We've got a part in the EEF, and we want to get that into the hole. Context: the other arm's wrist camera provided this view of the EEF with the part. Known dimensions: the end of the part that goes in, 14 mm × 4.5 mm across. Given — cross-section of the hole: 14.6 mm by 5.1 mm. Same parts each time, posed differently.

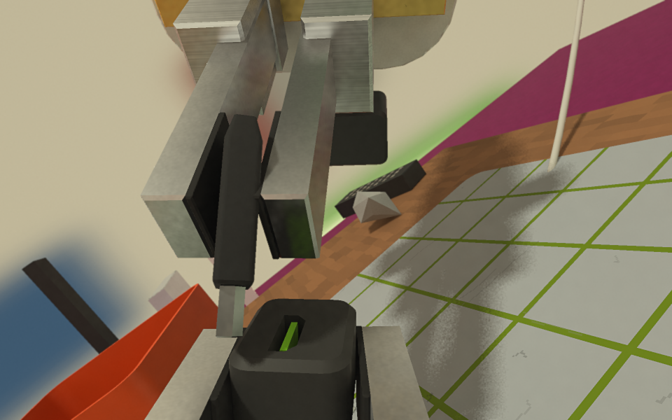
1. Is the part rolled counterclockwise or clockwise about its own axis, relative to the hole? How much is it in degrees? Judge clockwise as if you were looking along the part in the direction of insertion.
19° counterclockwise

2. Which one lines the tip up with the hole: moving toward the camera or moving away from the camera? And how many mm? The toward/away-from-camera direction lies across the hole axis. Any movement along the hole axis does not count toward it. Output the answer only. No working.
4.6 mm away

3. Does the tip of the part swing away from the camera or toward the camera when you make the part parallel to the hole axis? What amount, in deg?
26° away

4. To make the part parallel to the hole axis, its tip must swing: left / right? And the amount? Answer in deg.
7° right

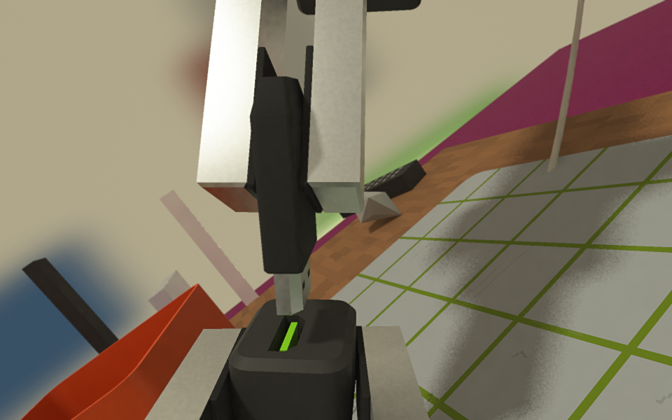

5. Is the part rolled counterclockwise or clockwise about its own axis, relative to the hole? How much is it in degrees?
0°

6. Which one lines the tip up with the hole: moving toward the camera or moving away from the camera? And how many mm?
0.8 mm away

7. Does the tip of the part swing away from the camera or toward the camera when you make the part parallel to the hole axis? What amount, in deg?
1° toward

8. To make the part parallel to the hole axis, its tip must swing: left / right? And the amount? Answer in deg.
2° left

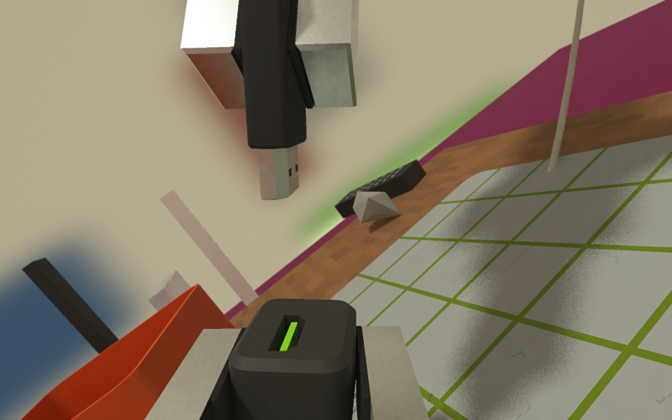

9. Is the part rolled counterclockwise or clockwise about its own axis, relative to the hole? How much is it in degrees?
0°

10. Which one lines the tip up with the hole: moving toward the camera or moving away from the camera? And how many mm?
0.0 mm

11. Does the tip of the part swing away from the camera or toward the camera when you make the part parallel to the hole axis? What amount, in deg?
0°

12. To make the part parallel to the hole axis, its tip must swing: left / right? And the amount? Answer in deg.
0°

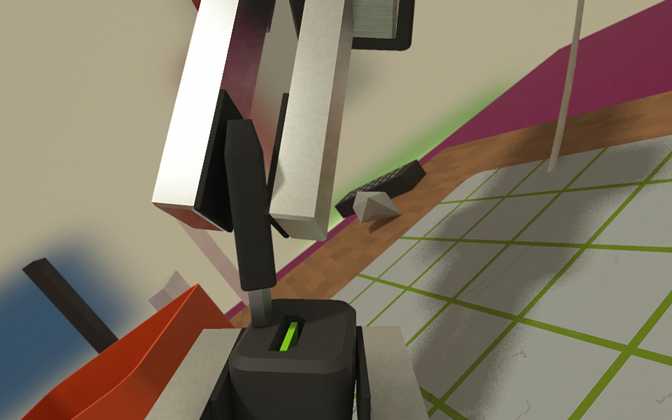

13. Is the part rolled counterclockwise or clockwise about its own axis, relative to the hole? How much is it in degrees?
20° counterclockwise

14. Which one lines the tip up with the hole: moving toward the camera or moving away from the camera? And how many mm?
9.4 mm toward

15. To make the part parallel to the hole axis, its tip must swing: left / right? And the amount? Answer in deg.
3° left

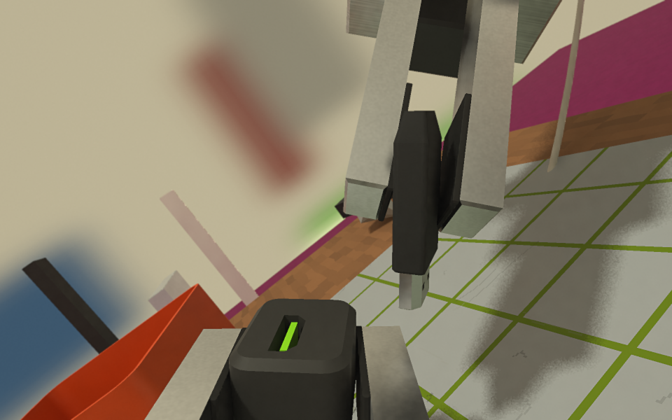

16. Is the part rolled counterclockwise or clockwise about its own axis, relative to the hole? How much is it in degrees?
16° clockwise

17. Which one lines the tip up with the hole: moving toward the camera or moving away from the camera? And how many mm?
13.2 mm toward

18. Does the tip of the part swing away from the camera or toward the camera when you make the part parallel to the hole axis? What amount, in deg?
0°

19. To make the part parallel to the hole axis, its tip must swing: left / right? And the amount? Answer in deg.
0°

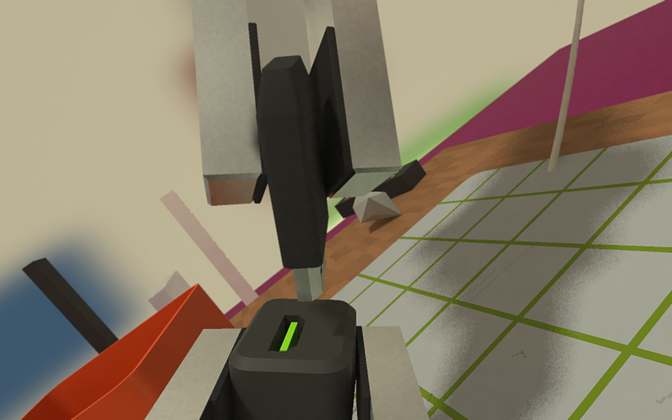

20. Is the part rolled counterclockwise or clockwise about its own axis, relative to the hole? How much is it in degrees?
2° counterclockwise

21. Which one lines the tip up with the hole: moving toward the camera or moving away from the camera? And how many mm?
0.8 mm toward

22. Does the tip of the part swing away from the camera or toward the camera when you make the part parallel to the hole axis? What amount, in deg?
14° toward

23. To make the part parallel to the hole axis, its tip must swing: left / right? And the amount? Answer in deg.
6° left

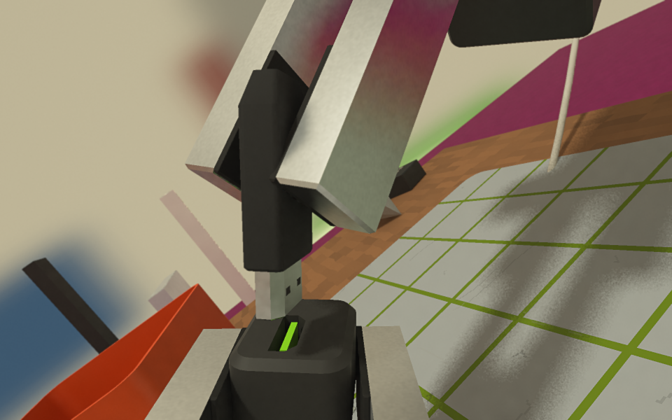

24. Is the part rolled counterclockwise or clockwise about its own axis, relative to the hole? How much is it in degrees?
7° clockwise

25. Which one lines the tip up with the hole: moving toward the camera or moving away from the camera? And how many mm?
5.5 mm away

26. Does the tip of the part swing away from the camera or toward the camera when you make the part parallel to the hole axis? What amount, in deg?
7° away

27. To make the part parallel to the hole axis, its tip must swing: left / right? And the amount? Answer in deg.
1° right

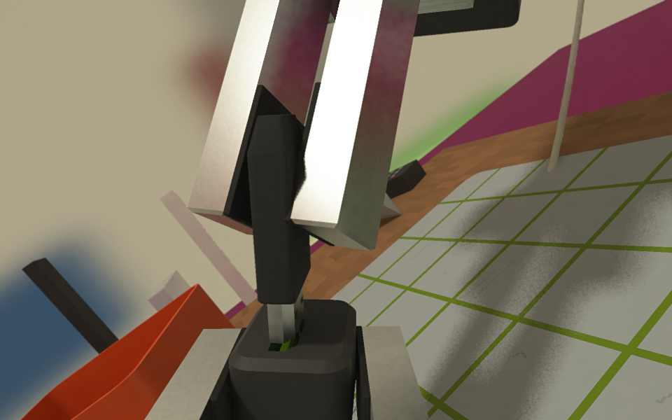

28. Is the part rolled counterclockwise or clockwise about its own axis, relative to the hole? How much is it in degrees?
0°

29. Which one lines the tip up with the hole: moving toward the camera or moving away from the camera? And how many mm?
0.3 mm toward

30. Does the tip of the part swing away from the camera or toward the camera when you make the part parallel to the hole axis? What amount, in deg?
0°

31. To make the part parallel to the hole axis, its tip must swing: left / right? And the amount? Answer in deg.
0°
